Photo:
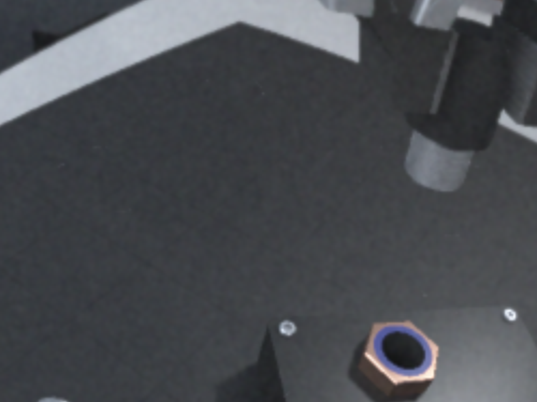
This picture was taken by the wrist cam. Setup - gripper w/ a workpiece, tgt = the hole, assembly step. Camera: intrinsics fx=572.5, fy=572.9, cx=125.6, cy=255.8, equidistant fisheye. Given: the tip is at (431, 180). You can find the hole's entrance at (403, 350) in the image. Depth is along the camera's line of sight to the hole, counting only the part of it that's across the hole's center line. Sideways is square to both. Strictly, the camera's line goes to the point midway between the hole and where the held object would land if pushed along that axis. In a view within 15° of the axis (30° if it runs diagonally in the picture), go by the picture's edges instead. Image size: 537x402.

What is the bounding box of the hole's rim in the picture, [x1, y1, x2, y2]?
[381, 331, 425, 369]

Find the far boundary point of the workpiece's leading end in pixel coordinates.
(436, 170)

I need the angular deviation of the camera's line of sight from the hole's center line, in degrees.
45°

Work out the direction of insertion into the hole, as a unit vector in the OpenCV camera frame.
[0.00, 0.73, 0.68]

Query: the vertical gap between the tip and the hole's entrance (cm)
5.95 cm

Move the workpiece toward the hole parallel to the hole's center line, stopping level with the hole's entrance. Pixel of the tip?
(359, 350)

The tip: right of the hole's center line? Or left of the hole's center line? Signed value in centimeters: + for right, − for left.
-1.17

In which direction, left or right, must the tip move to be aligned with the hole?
Right

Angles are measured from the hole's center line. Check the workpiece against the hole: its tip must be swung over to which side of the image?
Left
